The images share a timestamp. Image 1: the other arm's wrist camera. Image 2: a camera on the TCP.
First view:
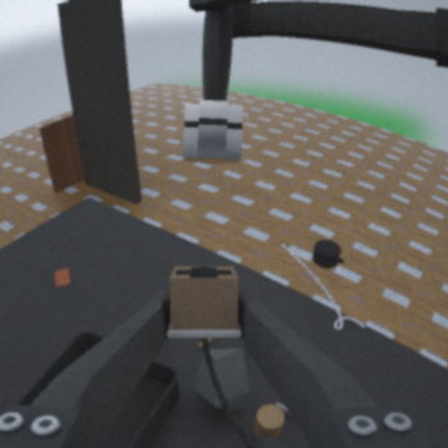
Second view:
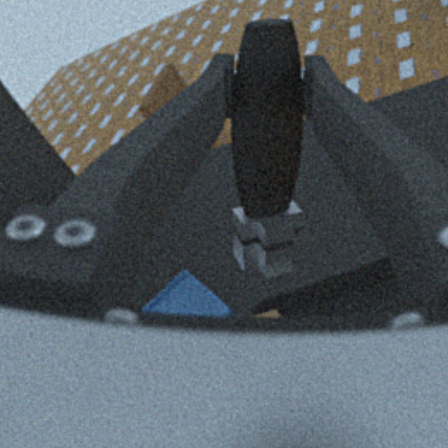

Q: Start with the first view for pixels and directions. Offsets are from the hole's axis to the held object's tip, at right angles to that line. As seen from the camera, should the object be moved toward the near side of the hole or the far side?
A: near

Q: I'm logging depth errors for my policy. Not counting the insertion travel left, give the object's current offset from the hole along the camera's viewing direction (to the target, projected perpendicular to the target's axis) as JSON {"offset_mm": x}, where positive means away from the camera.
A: {"offset_mm": 2.5}

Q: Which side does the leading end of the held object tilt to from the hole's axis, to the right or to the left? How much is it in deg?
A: Left, 3°

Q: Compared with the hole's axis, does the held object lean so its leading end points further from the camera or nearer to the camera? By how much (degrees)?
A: Nearer, 1°

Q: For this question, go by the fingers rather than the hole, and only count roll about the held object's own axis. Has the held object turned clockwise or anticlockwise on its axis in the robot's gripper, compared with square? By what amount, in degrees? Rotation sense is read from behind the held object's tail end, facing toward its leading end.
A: Anticlockwise, 23°
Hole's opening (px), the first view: [203, 272]
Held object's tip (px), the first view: [211, 161]
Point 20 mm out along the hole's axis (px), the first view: [203, 224]
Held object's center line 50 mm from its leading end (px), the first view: [217, 49]
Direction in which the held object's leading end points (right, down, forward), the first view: [-0.05, 0.96, 0.27]
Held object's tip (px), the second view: [266, 257]
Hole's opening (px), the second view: [261, 335]
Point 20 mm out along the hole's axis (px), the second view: [259, 303]
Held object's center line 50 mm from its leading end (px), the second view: [268, 144]
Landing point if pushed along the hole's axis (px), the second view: [269, 338]
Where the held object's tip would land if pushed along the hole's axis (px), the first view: [211, 270]

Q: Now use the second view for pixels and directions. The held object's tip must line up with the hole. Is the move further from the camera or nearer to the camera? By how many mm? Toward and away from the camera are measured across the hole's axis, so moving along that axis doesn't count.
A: Further, 2.0 mm
